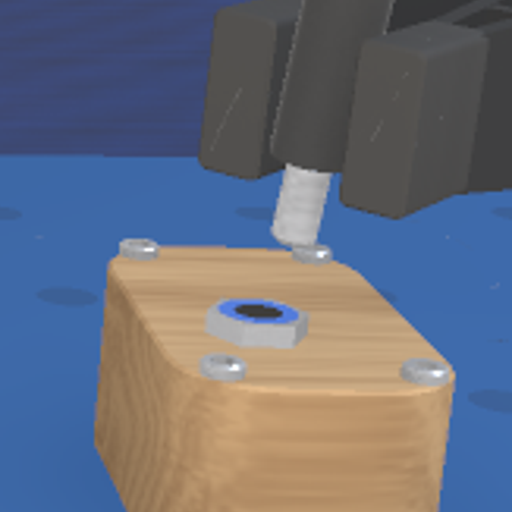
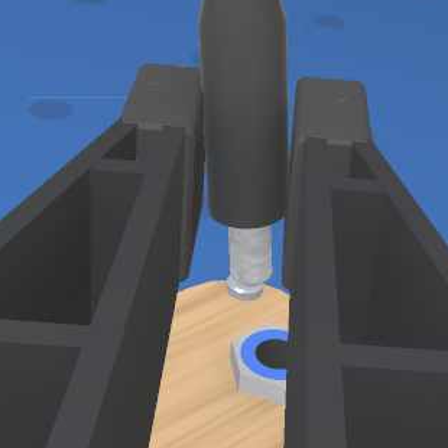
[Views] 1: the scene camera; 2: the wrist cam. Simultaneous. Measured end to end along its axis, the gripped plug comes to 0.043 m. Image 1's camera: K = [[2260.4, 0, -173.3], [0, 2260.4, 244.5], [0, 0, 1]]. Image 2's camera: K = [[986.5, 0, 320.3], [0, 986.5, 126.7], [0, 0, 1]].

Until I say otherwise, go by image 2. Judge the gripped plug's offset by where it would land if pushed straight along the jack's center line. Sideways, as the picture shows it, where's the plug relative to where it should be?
Too far left
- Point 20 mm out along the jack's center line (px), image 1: (274, 158)
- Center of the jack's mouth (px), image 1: (258, 311)
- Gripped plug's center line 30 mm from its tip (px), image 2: (244, 69)
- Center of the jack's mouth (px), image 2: (277, 354)

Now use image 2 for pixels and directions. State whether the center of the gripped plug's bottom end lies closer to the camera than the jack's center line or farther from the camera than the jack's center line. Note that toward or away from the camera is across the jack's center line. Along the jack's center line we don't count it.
Farther

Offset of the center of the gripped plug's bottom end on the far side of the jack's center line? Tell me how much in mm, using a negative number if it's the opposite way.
1.9

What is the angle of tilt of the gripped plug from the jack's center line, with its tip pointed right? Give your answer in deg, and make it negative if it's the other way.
8

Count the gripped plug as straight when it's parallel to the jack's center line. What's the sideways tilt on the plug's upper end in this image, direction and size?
Left, 8°
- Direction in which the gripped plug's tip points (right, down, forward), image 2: [0.00, 0.89, 0.46]
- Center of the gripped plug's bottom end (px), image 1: (292, 241)
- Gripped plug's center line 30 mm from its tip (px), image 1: (345, 8)
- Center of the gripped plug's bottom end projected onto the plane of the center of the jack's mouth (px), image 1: (283, 323)
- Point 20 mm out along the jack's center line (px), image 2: (295, 232)
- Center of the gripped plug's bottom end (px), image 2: (251, 277)
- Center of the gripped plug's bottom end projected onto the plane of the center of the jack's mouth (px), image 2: (243, 340)

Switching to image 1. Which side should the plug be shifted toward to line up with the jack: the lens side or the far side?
the far side

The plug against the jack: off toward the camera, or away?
toward the camera

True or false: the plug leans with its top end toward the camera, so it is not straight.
True
